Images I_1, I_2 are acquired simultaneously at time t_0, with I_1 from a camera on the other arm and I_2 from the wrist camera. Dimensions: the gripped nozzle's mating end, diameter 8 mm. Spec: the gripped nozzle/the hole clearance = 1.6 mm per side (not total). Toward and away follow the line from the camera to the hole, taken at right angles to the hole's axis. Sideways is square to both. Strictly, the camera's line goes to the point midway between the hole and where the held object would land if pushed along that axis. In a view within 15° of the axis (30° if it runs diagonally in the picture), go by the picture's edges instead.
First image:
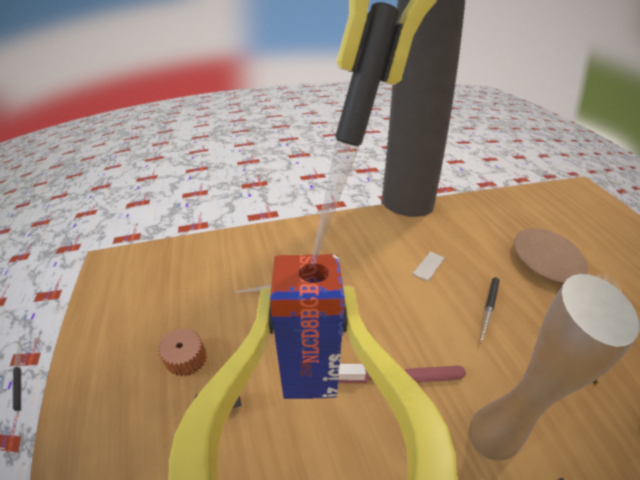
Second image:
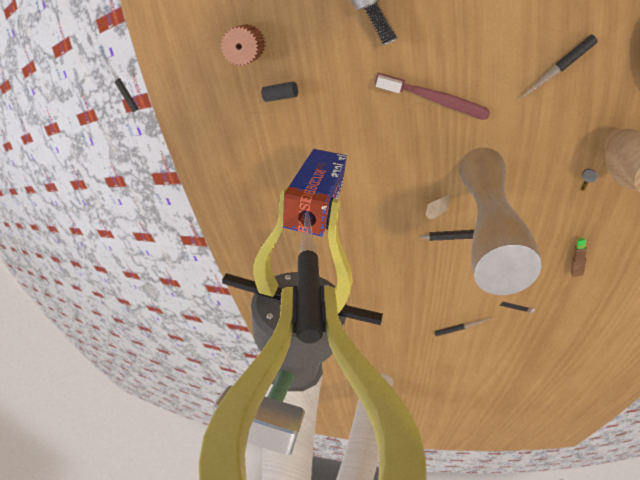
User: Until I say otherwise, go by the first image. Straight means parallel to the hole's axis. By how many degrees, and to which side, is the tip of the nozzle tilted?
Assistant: 15° to the left

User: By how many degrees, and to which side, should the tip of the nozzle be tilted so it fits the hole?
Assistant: 15° to the right

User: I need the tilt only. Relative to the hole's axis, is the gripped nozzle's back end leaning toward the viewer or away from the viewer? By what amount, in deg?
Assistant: Away, 9°

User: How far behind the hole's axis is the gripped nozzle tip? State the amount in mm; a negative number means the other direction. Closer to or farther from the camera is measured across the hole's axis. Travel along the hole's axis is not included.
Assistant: +5

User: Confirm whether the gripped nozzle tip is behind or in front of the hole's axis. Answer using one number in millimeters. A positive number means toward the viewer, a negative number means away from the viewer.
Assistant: -5

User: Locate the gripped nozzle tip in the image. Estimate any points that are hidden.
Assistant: [313, 263]

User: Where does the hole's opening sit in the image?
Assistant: [313, 272]

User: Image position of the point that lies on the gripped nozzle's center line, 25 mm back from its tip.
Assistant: [331, 201]

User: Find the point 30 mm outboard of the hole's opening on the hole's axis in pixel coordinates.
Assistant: [313, 197]

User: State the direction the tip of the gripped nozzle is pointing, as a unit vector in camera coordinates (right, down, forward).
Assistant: [-0.25, 0.90, 0.36]

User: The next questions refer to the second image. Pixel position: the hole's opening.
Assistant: [307, 218]

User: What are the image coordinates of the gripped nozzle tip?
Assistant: [307, 212]

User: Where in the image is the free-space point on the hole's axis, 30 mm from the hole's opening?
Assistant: [291, 251]

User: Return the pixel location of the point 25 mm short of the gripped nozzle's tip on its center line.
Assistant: [307, 234]

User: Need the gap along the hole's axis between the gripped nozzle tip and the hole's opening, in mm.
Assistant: 0 mm

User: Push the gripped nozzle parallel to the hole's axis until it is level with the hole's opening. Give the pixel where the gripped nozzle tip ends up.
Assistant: [307, 211]

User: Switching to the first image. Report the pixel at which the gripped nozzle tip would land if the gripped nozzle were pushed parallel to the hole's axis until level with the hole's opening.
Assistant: [313, 264]

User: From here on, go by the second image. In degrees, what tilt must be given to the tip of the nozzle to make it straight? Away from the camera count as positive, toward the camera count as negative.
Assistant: -13°

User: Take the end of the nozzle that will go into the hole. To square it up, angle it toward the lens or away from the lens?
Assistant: Toward the lens
